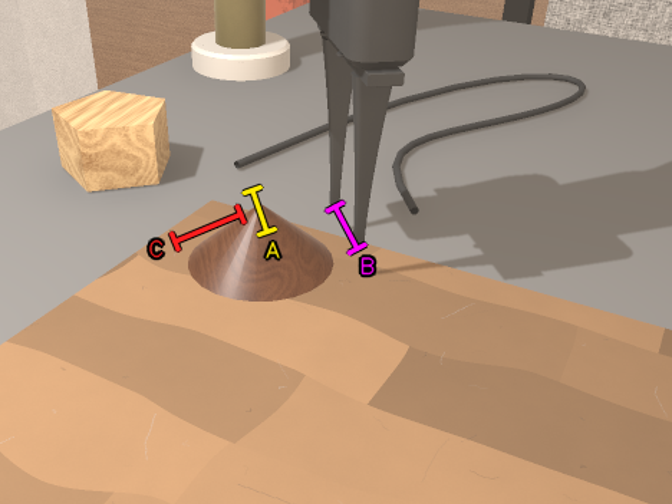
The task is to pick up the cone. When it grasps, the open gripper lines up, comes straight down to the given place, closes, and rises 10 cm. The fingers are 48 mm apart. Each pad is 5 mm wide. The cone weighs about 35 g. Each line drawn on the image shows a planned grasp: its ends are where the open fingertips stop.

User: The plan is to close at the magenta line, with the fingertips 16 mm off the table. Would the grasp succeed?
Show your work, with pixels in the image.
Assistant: Open fingertips: [335, 206] and [357, 248]
Way in: clear.
Between the pads: nothing. They close 24 mm to the side of it.
Answer: No.
